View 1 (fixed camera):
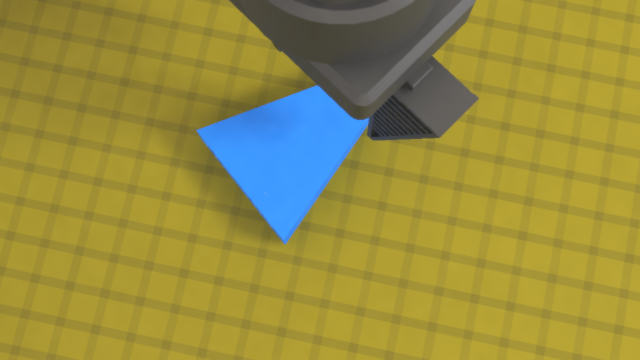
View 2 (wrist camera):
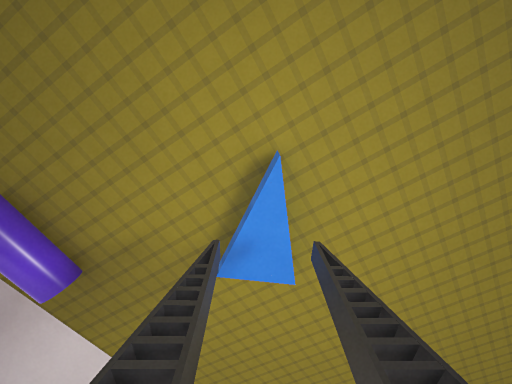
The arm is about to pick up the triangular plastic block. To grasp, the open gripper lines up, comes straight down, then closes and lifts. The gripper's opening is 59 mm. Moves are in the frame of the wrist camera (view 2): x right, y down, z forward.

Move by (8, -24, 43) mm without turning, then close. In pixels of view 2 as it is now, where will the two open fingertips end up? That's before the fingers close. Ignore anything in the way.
(238, 206) and (307, 207)

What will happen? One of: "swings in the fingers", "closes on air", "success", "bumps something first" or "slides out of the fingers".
success

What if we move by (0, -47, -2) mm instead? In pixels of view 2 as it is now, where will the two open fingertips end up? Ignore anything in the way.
(219, 175) and (313, 177)
